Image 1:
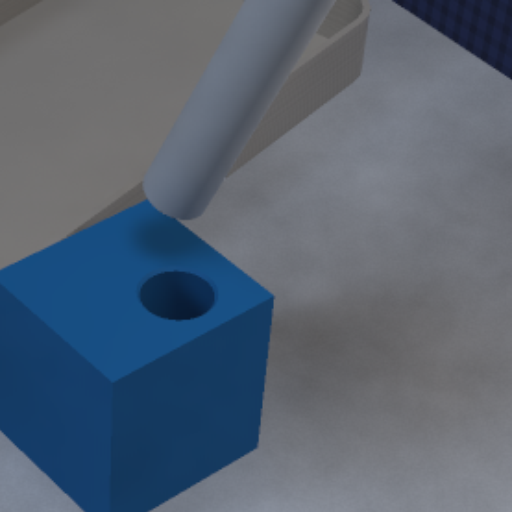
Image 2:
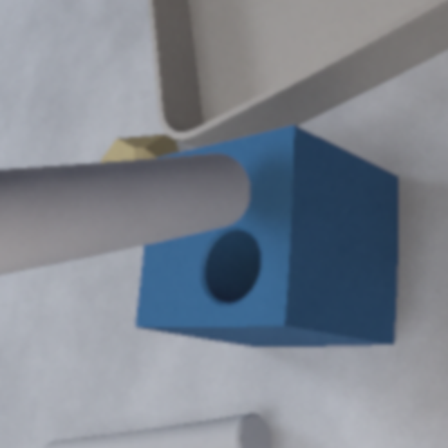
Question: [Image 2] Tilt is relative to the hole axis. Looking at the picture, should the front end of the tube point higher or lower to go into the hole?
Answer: lower
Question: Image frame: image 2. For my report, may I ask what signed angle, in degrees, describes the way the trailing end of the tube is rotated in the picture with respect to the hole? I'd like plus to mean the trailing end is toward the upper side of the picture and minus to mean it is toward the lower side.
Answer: -15°
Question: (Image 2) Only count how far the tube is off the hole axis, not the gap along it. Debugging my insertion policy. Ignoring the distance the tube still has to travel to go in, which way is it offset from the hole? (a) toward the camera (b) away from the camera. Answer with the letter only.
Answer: a
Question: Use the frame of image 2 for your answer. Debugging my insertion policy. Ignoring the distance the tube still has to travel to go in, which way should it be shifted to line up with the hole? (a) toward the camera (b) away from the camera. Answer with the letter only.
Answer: b
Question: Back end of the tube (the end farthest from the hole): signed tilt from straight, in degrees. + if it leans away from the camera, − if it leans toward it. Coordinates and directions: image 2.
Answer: -17°
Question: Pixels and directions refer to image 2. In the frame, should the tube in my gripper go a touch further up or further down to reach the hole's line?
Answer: down
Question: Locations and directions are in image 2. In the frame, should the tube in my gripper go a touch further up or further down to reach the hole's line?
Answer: down
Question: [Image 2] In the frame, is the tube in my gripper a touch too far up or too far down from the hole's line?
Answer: up
